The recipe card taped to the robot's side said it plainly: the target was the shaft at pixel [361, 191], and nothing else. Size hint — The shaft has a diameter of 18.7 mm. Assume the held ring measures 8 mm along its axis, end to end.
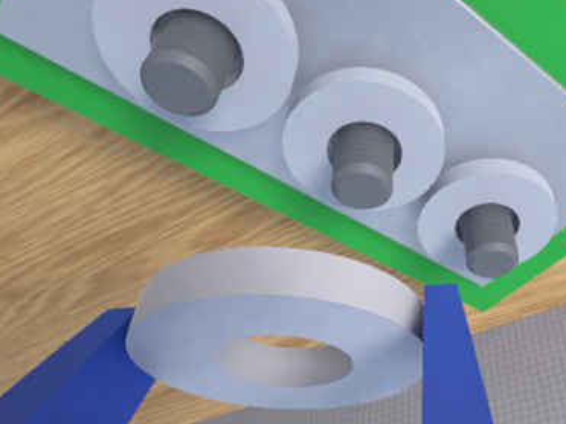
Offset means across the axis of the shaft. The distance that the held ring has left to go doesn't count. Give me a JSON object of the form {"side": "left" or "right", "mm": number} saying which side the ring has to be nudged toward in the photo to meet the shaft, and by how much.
{"side": "right", "mm": 12}

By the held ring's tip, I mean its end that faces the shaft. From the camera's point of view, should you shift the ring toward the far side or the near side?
The far side

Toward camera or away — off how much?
20 mm toward the camera.

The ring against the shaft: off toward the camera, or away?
toward the camera

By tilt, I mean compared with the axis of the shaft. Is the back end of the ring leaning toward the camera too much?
No

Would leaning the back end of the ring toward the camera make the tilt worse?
No

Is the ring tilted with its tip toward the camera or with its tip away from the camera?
It's tilted 9° with its tip toward the camera.
